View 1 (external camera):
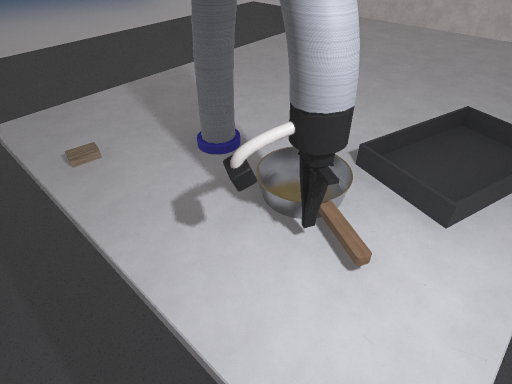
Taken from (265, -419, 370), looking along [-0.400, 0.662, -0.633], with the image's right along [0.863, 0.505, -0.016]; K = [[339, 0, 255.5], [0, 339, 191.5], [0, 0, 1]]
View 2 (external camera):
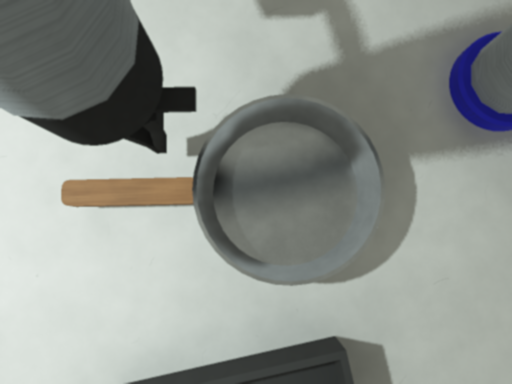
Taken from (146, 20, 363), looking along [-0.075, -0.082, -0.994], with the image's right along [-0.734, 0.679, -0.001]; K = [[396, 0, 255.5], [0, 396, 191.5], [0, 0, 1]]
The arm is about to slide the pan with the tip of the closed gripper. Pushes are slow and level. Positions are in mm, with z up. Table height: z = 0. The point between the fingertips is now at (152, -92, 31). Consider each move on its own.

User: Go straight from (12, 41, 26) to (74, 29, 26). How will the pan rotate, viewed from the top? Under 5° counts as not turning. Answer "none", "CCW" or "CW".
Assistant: CW

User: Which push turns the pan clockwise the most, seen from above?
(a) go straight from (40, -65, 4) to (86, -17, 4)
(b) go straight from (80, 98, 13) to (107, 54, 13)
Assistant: (b)

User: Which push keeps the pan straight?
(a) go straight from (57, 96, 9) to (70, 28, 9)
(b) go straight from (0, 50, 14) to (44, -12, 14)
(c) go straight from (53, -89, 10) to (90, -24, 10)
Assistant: (c)

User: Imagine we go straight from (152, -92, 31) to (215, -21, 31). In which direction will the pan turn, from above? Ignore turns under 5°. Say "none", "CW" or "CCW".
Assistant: CCW

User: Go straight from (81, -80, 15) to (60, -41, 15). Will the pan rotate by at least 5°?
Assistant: Yes

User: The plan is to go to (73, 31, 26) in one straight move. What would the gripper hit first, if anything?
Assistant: The pan

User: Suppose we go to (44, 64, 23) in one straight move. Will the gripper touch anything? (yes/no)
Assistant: yes

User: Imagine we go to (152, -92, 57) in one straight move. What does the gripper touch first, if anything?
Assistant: Nothing

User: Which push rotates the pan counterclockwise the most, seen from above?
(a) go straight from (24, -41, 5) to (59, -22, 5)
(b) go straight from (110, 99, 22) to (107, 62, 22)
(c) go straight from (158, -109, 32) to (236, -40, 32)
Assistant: (c)

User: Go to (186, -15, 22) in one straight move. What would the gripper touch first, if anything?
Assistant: The pan
